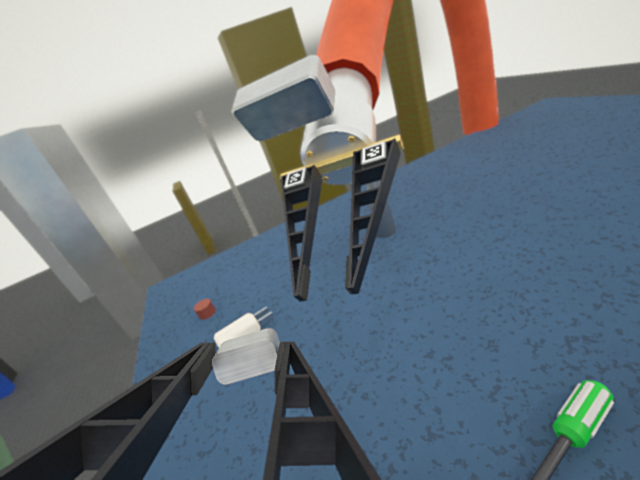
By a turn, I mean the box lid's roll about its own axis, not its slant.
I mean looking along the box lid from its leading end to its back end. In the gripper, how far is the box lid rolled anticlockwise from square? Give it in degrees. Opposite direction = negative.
-16

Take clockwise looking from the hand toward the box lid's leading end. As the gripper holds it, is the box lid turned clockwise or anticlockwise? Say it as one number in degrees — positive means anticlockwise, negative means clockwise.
16

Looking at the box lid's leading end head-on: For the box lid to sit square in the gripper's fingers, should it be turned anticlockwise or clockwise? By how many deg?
16° anticlockwise

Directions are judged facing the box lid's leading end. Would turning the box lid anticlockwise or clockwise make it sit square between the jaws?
anticlockwise
